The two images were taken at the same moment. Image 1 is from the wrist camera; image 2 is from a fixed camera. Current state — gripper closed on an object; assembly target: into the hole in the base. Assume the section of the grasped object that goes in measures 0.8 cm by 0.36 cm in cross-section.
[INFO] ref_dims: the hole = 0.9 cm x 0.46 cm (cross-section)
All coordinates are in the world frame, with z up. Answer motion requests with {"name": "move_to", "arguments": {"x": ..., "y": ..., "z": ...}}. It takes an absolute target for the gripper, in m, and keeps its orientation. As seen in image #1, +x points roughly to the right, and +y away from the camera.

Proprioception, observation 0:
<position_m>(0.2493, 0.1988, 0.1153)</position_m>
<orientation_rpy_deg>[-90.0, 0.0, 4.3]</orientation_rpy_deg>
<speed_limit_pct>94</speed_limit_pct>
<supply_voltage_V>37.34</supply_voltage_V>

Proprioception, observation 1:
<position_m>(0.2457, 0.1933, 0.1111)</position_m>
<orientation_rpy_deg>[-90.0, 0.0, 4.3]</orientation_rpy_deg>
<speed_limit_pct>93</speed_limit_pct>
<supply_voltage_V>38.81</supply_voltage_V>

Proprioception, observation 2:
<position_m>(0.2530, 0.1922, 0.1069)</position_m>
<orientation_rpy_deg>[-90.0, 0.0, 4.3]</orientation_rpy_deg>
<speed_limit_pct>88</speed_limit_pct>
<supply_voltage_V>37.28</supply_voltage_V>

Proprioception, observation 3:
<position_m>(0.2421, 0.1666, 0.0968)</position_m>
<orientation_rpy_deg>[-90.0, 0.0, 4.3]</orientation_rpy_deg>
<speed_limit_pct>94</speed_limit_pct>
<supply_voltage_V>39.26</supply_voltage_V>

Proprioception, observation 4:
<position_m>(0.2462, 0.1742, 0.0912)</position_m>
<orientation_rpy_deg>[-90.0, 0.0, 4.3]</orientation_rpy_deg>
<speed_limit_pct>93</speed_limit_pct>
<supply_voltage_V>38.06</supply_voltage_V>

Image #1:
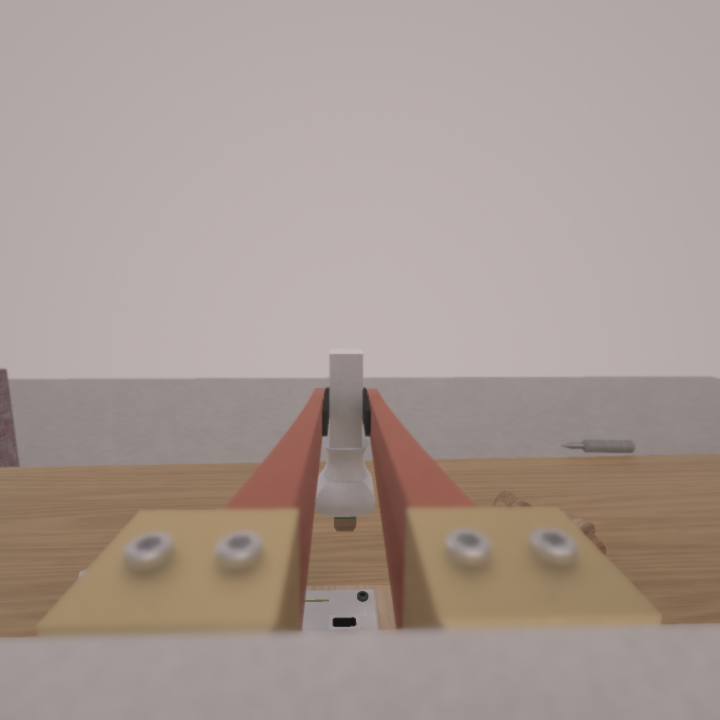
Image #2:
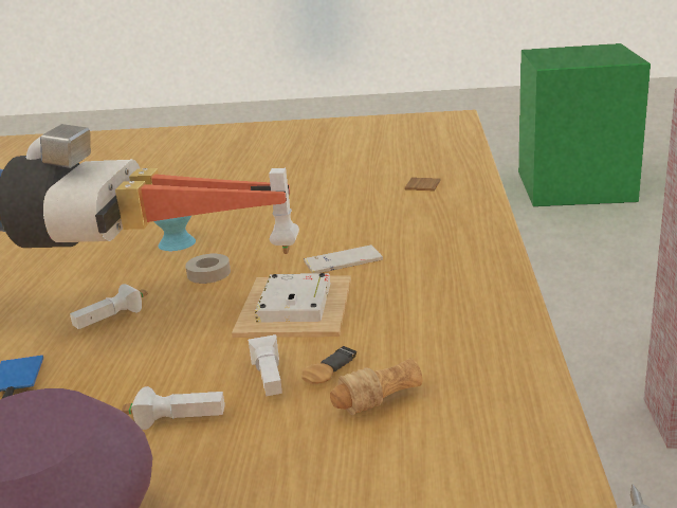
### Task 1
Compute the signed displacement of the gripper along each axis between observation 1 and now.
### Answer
(0.0005, -0.0191, -0.0199)
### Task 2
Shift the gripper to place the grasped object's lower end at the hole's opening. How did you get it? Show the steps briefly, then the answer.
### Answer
Now at (0.2462, 0.1742, 0.0912)
Move by (0.0000, 0.0000, -0.0379)
x: 0.2462 + 0.0000 = 0.2462
y: 0.1742 + 0.0000 = 0.1742
z: 0.0912 - 0.0379 = 0.0533
Answer: {"name": "move_to", "arguments": {"x": 0.2462, "y": 0.1742, "z": 0.0533}}
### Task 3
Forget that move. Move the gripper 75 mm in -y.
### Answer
{"name": "move_to", "arguments": {"x": 0.2462, "y": 0.0992, "z": 0.0912}}
